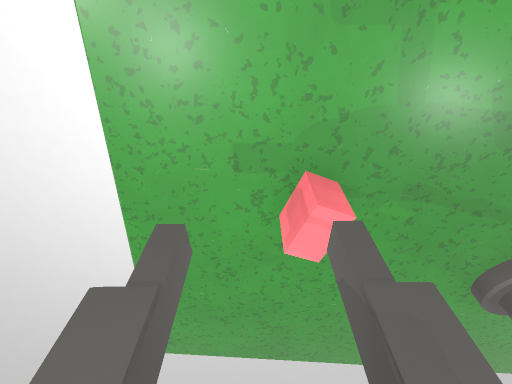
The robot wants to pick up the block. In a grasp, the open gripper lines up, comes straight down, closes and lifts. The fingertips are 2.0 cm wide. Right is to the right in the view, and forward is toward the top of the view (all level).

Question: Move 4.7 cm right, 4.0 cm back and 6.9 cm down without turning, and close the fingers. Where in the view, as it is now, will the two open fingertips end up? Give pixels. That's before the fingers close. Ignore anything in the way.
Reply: (274, 210) and (356, 208)

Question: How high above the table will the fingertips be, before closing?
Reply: 1.5 cm

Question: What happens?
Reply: It's held firmly, and lifts cleanly.
